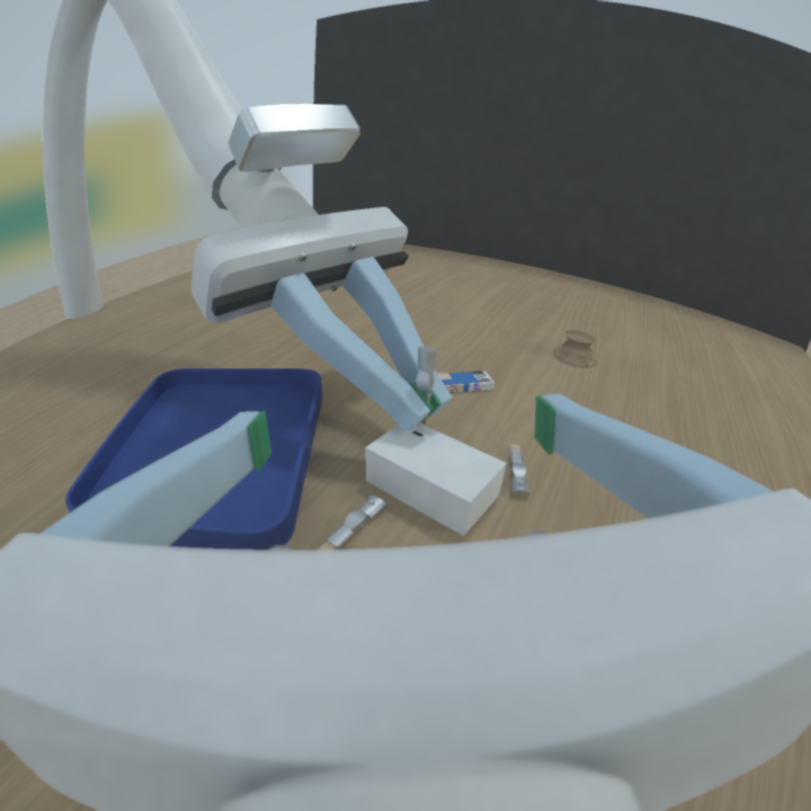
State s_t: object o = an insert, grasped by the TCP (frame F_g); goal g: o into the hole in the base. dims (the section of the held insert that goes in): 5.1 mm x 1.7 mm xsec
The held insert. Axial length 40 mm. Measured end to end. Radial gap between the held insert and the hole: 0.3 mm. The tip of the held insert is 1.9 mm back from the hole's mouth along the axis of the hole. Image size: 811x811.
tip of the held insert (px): (422, 422)
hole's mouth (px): (417, 433)
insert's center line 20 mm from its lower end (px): (424, 387)
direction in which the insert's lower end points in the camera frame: [-0.03, 0.87, 0.49]
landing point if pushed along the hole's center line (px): (422, 425)
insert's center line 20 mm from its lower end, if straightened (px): (425, 388)

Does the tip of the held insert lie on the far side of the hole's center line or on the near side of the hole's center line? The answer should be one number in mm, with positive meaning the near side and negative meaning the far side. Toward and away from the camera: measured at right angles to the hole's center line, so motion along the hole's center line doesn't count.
-7

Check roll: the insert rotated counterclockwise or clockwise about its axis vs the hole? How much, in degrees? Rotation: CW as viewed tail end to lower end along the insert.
Hard to tell from this view: somewhere between 22° clockwise and 22° counterclockwise. A closer look or another angle would help.

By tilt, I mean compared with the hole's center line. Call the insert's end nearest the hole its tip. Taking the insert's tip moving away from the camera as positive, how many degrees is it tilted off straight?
-2°

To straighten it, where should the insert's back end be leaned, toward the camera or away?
It should be leaned toward the camera.

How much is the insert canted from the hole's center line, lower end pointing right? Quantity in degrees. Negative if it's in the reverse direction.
1
